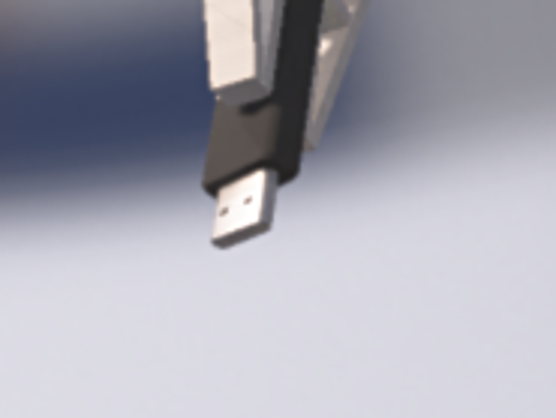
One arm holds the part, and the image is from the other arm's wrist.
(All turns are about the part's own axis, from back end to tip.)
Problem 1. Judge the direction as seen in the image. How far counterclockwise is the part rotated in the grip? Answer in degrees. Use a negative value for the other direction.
16.6

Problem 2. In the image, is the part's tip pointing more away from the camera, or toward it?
Toward

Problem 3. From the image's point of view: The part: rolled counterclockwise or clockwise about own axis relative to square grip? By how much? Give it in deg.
16.6° counterclockwise
